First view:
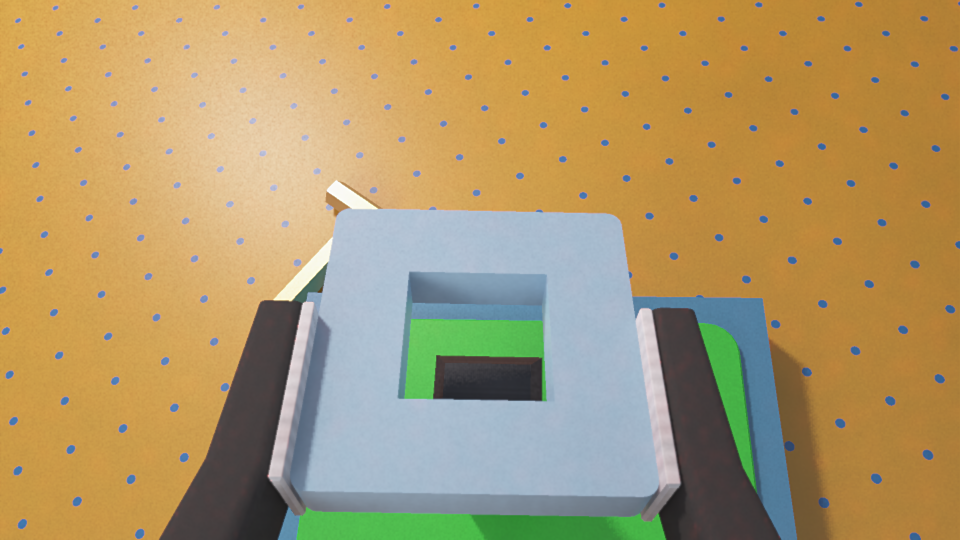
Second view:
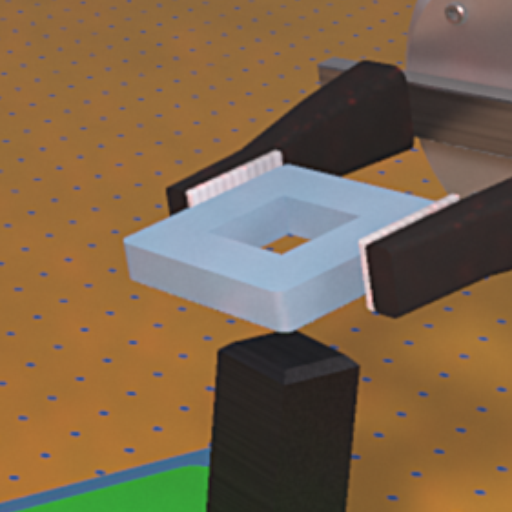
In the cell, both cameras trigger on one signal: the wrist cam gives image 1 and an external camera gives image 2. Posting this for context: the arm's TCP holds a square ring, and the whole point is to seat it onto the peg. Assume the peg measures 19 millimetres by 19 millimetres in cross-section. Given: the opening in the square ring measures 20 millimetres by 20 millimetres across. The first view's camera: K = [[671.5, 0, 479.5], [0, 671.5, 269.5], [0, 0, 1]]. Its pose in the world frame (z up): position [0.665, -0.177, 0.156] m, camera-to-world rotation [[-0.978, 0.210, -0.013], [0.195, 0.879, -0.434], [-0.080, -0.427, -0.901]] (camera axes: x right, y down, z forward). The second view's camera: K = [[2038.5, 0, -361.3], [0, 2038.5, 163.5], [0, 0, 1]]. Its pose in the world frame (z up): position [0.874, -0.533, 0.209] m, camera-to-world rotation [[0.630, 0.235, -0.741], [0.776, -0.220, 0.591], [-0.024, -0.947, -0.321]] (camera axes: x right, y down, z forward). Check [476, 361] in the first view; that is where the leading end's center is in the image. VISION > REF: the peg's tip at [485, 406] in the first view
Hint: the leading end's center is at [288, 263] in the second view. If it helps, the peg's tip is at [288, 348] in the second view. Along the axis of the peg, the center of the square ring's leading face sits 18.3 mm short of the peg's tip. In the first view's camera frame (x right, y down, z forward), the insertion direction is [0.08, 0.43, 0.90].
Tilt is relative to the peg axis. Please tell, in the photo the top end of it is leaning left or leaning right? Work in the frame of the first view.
right
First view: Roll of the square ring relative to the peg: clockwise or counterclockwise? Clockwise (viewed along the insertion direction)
counterclockwise
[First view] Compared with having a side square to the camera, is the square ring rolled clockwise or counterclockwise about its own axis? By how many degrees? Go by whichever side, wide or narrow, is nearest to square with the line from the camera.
0.7° counterclockwise
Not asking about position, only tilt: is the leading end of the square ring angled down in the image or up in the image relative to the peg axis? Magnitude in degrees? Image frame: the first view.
10.9° down
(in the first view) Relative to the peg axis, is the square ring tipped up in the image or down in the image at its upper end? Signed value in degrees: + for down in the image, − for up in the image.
-10.9
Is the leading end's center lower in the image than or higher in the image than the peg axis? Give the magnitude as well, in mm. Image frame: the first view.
2.1 mm higher
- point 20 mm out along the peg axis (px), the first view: [475, 372]
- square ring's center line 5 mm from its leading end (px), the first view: [476, 344]
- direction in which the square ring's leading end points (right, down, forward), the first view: [-0.02, 0.59, 0.81]
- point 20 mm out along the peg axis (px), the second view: [297, 252]
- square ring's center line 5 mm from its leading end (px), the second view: [284, 239]
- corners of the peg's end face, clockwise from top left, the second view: [232, 341], [291, 327], [345, 354], [285, 369]
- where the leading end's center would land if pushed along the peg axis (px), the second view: [281, 350]
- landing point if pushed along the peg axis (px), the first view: [485, 394]
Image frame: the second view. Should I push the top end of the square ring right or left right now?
Right
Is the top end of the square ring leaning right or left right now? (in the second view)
Left
